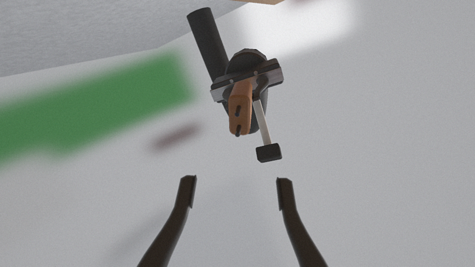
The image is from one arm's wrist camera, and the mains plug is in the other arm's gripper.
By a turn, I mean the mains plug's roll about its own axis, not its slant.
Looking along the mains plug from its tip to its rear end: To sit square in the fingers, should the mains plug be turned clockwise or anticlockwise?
Anticlockwise
